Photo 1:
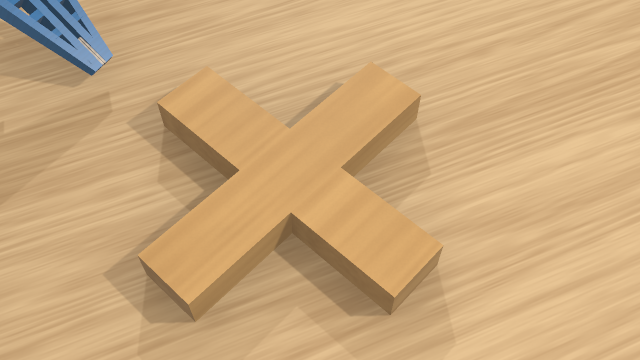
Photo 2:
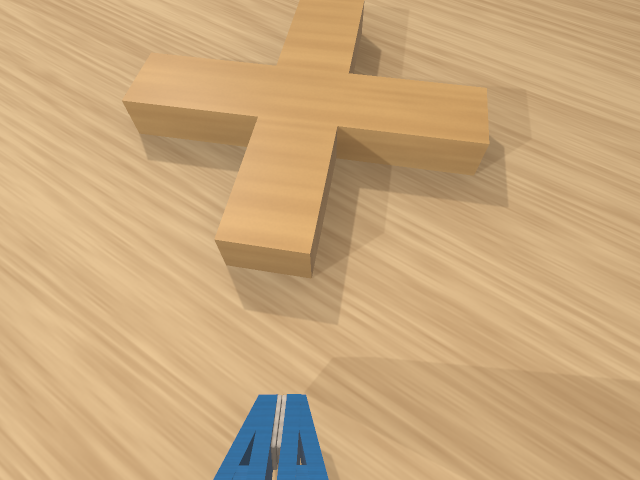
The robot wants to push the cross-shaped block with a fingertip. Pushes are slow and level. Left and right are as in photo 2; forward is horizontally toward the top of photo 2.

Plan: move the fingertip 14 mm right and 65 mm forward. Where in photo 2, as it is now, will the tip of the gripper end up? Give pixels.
[334, 190]

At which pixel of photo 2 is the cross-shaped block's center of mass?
[306, 111]

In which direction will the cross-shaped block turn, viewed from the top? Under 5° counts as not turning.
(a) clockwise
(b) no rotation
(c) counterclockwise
c
